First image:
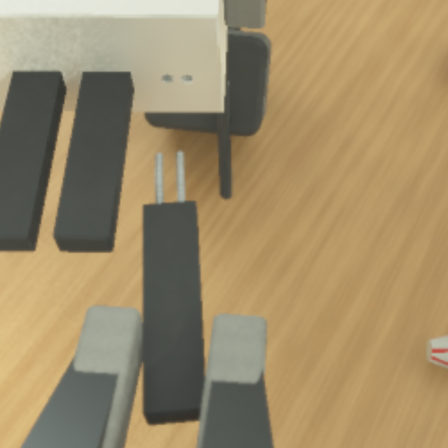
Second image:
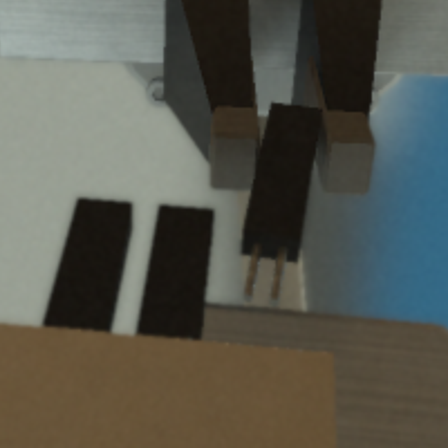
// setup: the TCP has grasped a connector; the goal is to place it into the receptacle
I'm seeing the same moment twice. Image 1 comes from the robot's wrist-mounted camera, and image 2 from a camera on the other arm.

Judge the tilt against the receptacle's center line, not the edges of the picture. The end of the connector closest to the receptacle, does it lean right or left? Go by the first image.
It leans left.
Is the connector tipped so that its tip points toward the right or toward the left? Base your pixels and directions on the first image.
Its tip points toward the left.
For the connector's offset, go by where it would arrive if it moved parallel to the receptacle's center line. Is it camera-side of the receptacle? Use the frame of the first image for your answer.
No.
